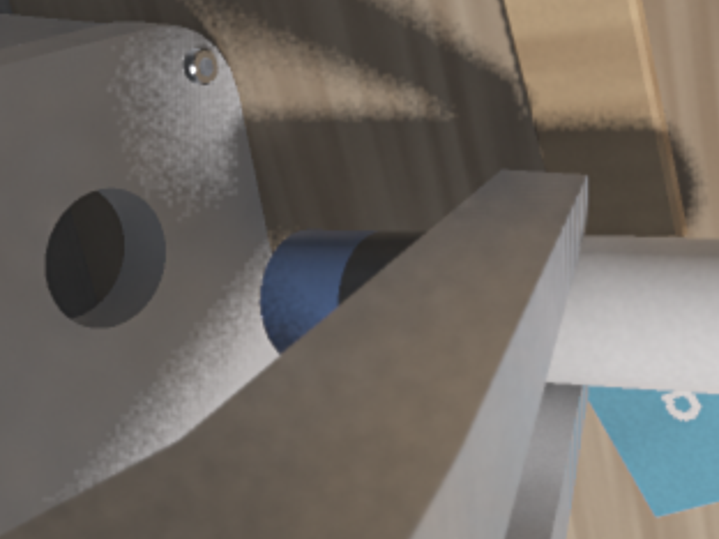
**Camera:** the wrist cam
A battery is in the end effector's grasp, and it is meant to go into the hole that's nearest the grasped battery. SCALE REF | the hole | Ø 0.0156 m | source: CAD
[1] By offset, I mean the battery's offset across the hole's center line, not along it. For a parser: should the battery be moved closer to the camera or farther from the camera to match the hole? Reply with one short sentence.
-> It should be moved closer to the camera.
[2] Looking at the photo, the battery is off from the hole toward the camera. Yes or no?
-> No
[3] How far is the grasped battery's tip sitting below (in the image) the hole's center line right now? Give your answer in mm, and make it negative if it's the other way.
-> 0.7
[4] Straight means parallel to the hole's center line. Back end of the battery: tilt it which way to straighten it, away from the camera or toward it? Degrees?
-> Away from the camera, 3°
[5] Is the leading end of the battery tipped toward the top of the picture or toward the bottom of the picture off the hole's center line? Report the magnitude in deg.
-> Down, 6°
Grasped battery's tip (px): (307, 297)
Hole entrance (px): (109, 258)
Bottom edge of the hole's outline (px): (95, 328)
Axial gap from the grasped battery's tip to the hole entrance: 24.9 mm
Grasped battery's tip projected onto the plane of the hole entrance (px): (113, 266)
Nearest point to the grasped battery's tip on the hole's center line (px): (304, 290)
